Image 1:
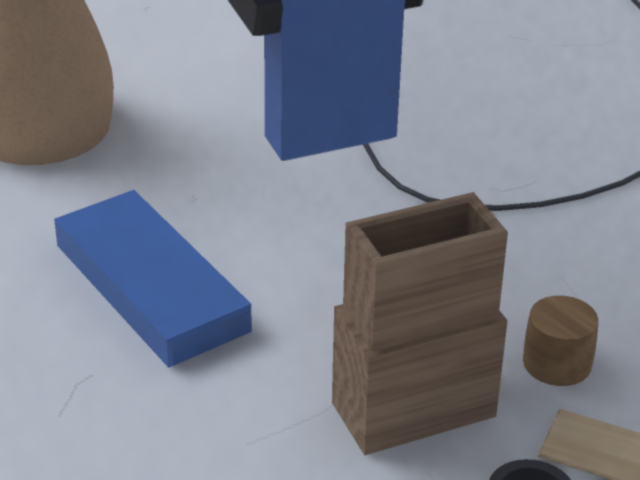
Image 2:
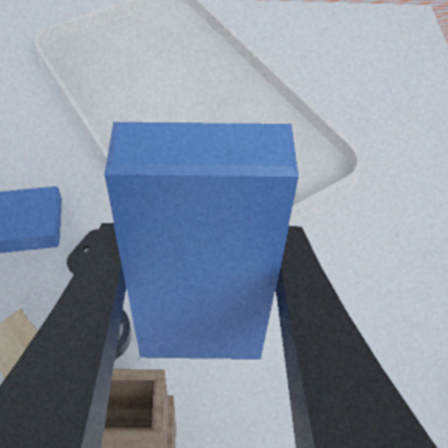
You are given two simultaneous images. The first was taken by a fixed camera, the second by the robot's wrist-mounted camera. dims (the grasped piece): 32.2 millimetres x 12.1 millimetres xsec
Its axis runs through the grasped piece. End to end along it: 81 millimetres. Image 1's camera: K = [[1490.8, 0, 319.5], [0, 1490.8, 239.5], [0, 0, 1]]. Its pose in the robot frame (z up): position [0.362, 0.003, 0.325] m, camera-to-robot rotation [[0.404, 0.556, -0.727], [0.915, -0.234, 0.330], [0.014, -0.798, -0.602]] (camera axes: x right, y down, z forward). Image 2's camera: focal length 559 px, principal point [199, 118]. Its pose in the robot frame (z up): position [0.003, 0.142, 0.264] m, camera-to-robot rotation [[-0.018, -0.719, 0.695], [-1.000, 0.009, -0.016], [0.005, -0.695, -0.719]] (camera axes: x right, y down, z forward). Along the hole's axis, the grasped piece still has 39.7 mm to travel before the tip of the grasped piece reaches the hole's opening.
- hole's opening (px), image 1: [426, 226]
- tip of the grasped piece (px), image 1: [330, 140]
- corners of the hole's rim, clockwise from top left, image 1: [360, 225], [469, 199], [492, 226], [382, 254]
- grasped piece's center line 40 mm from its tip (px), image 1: [334, 2]
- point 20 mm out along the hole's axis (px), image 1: [430, 168]
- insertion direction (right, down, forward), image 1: [-0.01, 0.80, 0.60]
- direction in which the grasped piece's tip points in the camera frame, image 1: [-0.02, 0.80, 0.60]
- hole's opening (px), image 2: [99, 402]
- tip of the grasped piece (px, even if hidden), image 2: [200, 338]
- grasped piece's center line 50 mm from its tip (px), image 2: [201, 240]
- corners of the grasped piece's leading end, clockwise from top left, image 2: [148, 320], [254, 322], [255, 356], [145, 355]
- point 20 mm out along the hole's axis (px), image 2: [90, 380]
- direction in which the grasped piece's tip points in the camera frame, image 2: [0.00, 0.70, 0.72]
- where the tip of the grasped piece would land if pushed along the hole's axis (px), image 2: [199, 388]
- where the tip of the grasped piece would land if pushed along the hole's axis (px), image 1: [328, 260]
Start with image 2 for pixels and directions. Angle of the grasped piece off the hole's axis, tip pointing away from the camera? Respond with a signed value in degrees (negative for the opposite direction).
0
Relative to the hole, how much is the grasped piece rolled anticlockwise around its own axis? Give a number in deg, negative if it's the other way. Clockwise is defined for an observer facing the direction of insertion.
-1
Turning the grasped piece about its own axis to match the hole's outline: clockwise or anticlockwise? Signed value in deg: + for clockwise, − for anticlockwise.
-1
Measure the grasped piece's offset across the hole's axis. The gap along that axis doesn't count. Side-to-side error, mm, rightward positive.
32 mm
